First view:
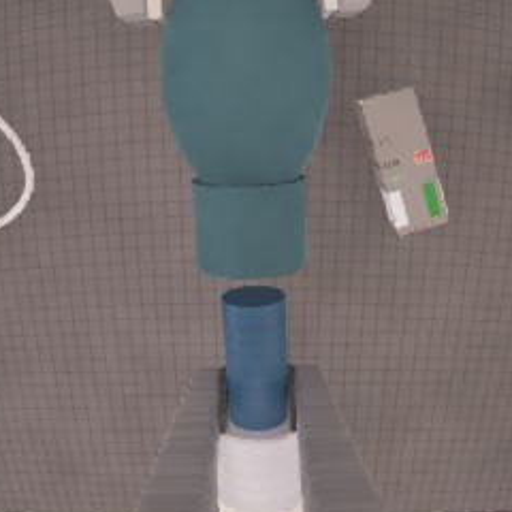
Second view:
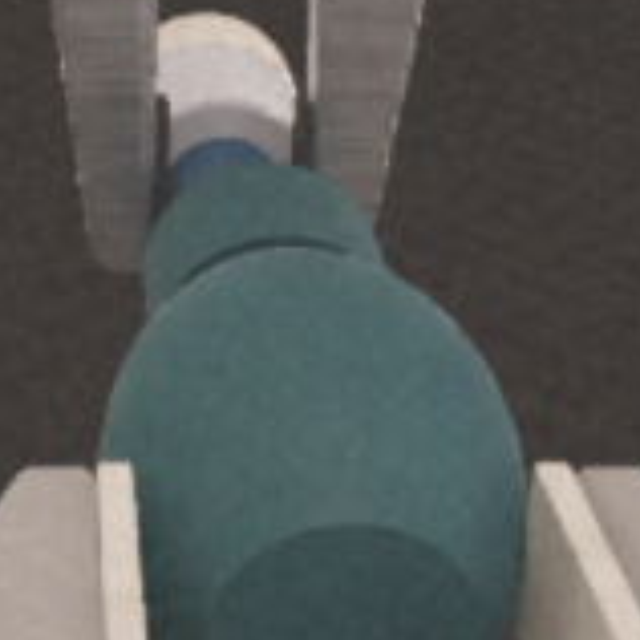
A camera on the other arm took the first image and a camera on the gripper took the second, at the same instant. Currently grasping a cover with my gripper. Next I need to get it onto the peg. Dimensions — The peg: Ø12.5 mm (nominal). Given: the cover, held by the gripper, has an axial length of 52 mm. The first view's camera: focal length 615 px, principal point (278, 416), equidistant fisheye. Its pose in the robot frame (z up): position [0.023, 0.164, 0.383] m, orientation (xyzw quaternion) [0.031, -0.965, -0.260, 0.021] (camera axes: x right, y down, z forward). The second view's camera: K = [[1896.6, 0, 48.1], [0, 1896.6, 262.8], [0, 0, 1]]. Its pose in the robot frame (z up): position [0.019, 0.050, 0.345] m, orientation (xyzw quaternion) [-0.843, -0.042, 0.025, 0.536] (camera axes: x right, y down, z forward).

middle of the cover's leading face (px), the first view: (251, 263)
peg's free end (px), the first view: (253, 295)
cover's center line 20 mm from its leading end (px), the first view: (247, 151)
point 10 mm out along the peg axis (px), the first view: (251, 246)
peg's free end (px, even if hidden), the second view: (248, 308)
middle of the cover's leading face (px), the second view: (260, 269)
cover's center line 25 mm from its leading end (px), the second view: (293, 415)
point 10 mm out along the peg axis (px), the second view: (259, 359)
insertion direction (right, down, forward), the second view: [0.00, -0.41, 0.91]
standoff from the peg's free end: 9.1 mm
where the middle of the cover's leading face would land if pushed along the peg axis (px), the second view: (249, 227)
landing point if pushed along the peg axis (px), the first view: (253, 310)

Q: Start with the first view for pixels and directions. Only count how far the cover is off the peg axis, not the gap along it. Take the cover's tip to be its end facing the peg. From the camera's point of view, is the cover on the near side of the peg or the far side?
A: The near side.

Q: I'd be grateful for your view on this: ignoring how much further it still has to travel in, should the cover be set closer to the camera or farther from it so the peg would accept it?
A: farther
